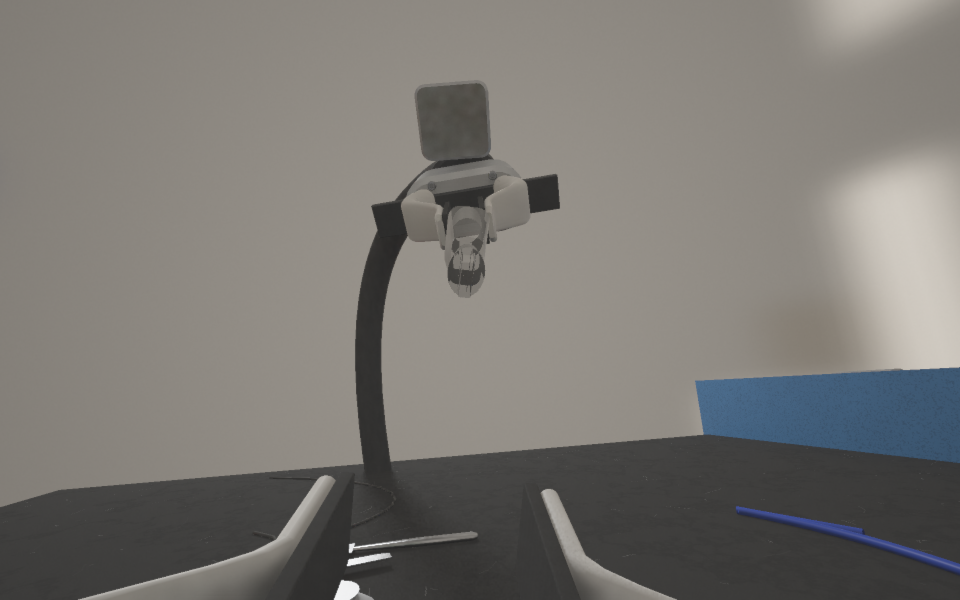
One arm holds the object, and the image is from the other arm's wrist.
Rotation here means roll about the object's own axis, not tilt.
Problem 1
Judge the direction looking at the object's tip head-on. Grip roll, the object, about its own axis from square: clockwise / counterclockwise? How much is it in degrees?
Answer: 16° clockwise

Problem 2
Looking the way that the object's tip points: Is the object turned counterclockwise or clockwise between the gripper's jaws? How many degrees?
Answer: 16° counterclockwise
